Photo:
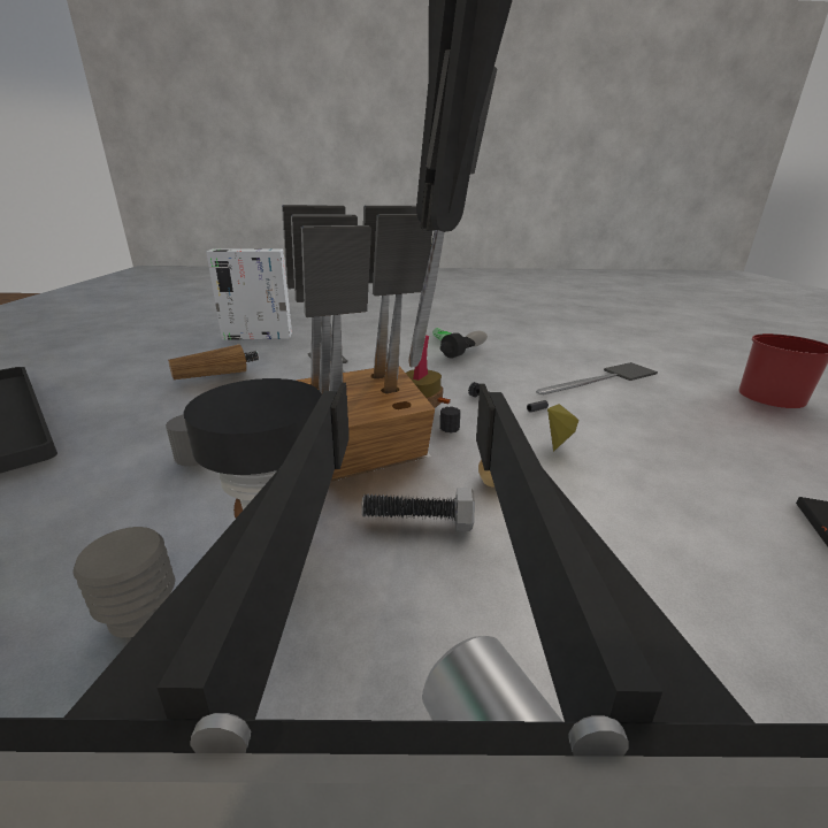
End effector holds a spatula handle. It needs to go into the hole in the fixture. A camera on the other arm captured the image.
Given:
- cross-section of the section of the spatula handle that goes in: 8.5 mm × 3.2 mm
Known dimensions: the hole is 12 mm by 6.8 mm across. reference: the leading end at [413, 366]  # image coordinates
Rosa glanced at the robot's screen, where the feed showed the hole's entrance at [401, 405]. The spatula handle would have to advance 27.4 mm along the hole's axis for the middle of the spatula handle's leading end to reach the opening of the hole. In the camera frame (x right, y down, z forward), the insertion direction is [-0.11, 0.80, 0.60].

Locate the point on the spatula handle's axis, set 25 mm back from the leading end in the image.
[421, 324]
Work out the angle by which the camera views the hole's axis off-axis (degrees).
54
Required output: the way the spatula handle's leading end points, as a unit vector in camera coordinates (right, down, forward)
[-0.17, 0.83, 0.54]
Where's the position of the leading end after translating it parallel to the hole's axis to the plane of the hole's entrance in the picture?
[408, 405]
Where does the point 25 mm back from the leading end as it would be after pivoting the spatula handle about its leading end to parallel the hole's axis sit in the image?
[418, 325]
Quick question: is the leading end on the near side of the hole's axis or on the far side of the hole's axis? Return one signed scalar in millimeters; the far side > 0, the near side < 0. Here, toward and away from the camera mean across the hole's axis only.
+0.8
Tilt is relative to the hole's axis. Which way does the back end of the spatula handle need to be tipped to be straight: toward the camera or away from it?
The back end needs to be tipped toward the camera.
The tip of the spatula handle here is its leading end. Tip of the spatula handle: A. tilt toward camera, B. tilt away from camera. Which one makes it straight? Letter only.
B
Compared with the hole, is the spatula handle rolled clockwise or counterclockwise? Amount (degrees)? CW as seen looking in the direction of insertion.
Can't tell exactly from this view: probably between 10 degrees counterclockwise and 42 degrees counterclockwise. A closer look or another angle would help.
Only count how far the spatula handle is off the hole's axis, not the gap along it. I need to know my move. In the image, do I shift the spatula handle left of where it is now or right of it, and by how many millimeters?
Left of it, 4.0 mm
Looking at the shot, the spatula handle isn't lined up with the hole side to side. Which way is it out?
Right
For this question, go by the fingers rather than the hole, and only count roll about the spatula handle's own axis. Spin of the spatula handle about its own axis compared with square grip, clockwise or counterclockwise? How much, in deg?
Unclear from this view: probably between 6 degrees clockwise and 27 degrees counterclockwise. A closer look or another angle would help.
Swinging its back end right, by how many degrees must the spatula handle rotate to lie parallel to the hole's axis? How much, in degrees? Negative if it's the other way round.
-3
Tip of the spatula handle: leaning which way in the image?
Left
